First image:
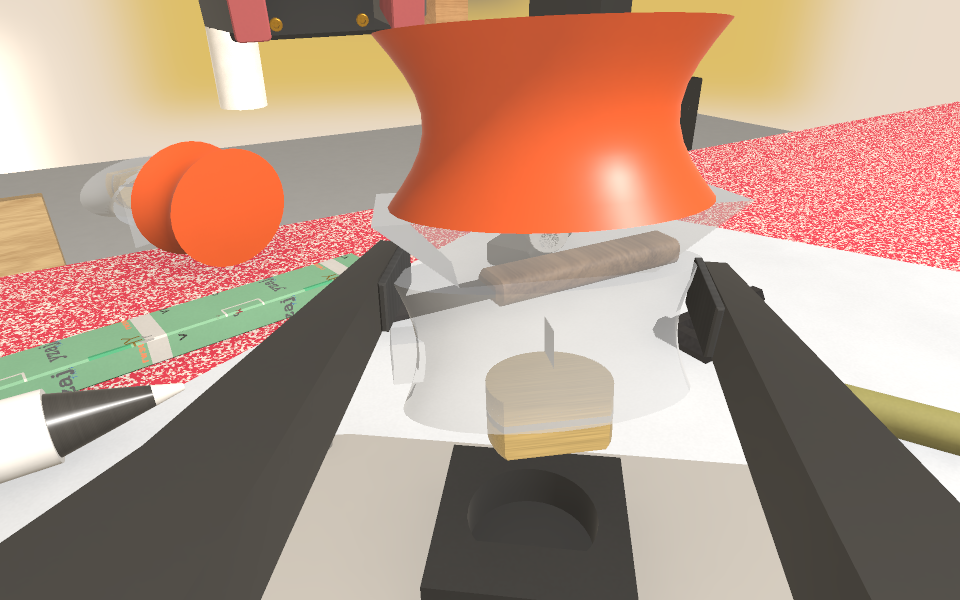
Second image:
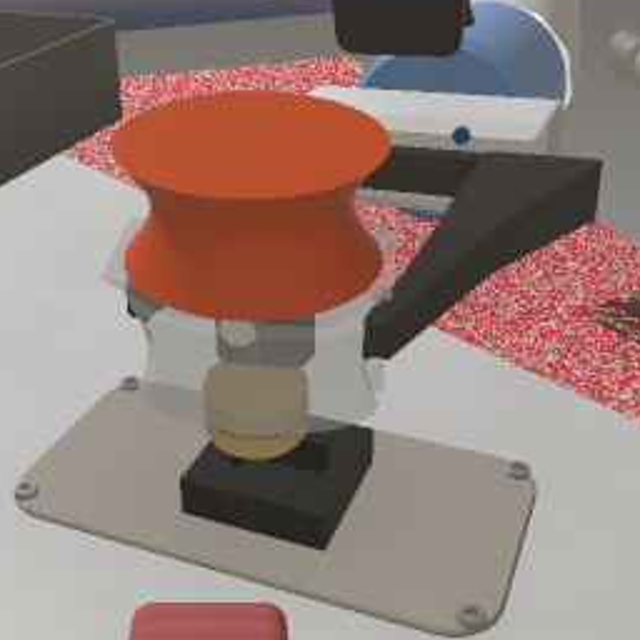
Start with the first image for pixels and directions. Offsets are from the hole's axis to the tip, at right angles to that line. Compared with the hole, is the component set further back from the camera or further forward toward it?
Further back

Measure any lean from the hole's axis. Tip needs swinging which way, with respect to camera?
Away from the camera.

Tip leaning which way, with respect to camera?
Toward the camera.

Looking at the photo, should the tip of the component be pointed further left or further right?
It should be pointed further left.

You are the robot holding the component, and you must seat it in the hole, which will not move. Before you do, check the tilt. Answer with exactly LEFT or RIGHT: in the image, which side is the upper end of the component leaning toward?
LEFT

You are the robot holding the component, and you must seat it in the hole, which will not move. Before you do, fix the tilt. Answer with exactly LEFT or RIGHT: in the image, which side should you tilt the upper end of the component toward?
RIGHT

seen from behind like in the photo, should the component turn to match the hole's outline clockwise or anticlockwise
clockwise

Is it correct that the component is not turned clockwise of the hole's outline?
Yes

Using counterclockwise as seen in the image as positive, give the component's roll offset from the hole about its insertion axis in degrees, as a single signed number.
14

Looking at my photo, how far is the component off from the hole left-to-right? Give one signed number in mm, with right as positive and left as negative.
+2.2 mm
